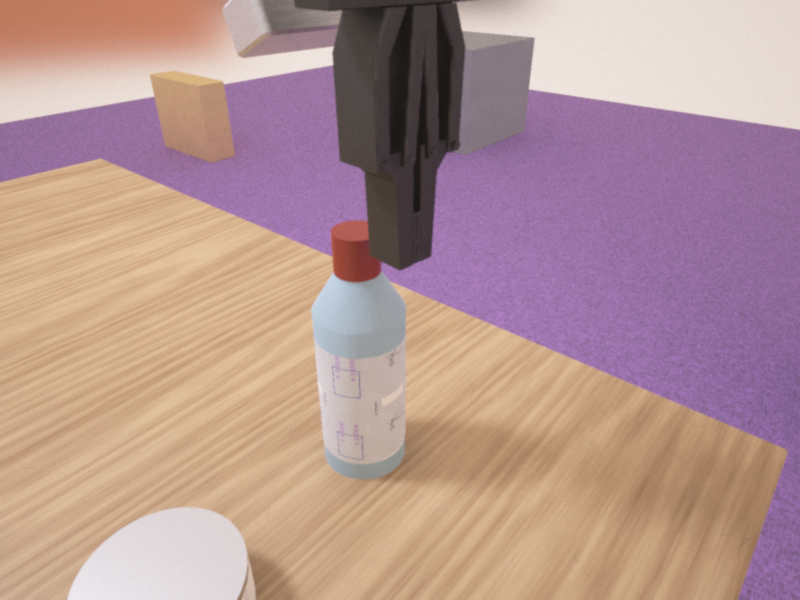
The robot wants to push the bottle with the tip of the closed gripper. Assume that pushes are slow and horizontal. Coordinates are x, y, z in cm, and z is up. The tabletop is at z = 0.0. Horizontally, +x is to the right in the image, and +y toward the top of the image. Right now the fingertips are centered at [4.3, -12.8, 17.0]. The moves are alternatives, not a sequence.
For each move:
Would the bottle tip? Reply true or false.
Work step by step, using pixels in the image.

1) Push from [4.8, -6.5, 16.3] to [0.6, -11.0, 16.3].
Center of mass: [361, 370]
Path: [408, 218] to [333, 251]
The push is 16.3 cm up, and the edge of the base is 2.9 cm past the center of mass.
Tipping takes table friction over about 0.2, and most tables have more.
Answer: true

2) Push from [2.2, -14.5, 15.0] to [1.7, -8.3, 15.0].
Center of mass: [361, 370]
Path: [358, 305] to [356, 250]
The push is 15.0 cm up, and the edge of the base is 2.9 cm past the center of mass.
Tipping takes table friction over about 0.2, and most tables have more.
Answer: true

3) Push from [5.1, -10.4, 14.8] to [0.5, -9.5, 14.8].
Center of mass: [361, 370]
Path: [414, 271] to [334, 263]
The push is 14.8 cm up, and the edge of the base is 2.9 cm past the center of mass.
Tipping takes table friction over about 0.2, and most tables have more.
Answer: true

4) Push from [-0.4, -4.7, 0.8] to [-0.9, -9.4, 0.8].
Center of mass: [361, 370]
Path: [339, 392] to [327, 437]
The push is 0.8 cm up, and the edge of the base is 2.9 cm past the center of mass.
Tipping takes table friction over about 3.6, and most tables have less.
Answer: false
